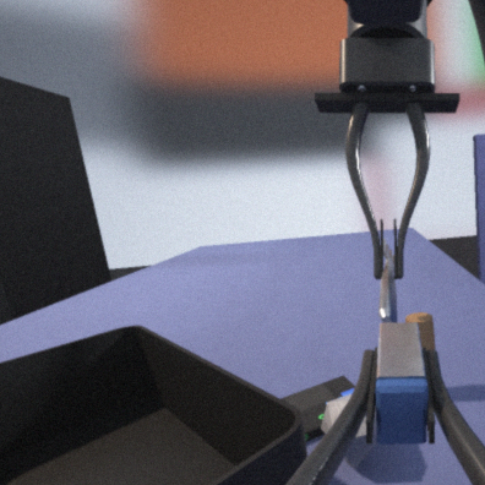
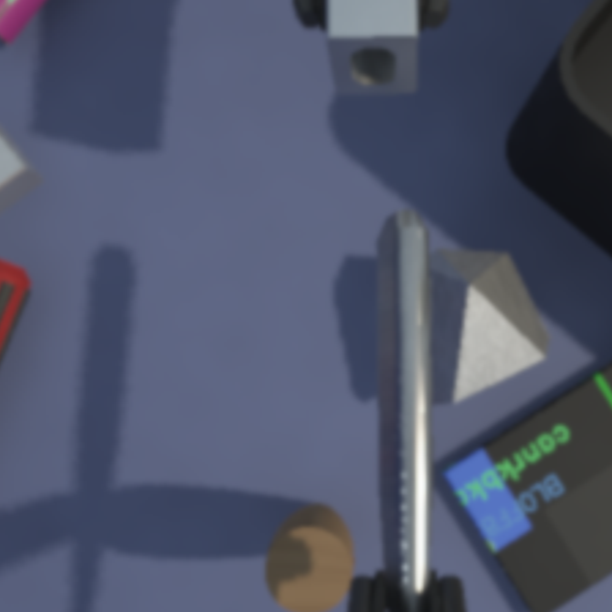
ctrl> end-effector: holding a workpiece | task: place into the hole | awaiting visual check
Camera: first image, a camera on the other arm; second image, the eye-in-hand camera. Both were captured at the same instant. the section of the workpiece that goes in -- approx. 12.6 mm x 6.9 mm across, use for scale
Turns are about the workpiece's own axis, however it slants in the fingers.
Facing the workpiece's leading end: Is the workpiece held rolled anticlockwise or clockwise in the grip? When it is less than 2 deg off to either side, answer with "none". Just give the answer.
anticlockwise
